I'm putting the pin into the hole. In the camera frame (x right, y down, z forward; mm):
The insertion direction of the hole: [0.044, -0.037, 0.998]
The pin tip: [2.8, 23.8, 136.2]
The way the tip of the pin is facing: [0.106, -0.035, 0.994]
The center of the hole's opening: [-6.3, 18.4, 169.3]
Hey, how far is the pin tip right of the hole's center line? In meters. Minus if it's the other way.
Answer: 0.0105
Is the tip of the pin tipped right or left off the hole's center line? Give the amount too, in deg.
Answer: right, 3.6°
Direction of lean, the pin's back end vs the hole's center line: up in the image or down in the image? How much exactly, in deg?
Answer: up, 0.1°
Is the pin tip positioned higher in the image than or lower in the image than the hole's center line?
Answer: lower
